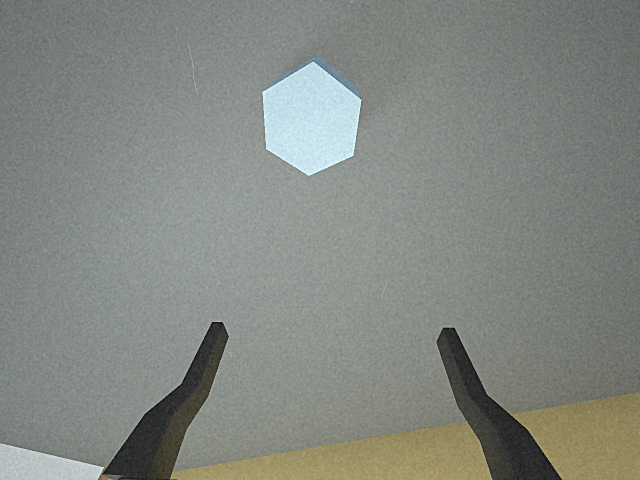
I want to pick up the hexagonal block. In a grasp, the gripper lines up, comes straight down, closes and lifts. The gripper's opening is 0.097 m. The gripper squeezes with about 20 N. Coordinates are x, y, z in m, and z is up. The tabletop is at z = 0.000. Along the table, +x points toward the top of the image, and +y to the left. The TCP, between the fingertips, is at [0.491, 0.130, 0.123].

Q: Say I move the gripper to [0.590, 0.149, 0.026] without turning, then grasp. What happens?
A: A finger catches its edge, and pushes it aside.

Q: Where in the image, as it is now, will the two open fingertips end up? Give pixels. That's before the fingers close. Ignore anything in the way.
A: [207, 52] and [397, 48]

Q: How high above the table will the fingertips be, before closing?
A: 0.026 m
